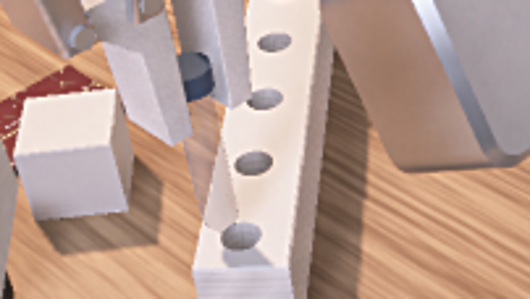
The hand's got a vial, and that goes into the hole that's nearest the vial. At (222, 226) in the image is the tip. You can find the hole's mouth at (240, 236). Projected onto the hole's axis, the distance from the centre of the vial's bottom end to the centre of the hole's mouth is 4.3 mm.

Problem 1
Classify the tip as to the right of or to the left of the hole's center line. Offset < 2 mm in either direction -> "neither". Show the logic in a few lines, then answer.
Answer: Tip at (222, 226), hole at (240, 236)
Gap along the axis ≈ 4.3 mm
Pushed straight in, it lands at (225, 240)
Its miss has a component of 15.6 px left
Scale that way ≈ 4.41 px/mm
Offset = 15.6 / 4.41 = 3.5 mm
Answer: left
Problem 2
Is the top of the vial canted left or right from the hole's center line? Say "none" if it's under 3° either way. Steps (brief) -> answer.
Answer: Tip at (222, 226)
30 mm back along its center line: (198, 121)
If it were straight, that would be at (200, 120)
The difference has a component of 2.3 px left
At about 4.78 px/mm, that's 2.3 / 4.78 = 0.5 mm
Its top leans asin(0.5 / 30) = 1° that way, so its tip points right
Answer: none
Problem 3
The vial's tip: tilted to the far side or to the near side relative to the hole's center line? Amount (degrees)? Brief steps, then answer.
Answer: If it were straight, the vial would be seen about 49° from end-on
It's seen about 49° from end-on
Its top leans 49 - 49 = 0°
Answer: 0°
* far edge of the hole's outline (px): (238, 222)
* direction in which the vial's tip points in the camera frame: [0.11, 0.74, 0.66]
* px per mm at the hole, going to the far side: 2.9
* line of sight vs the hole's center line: 49°
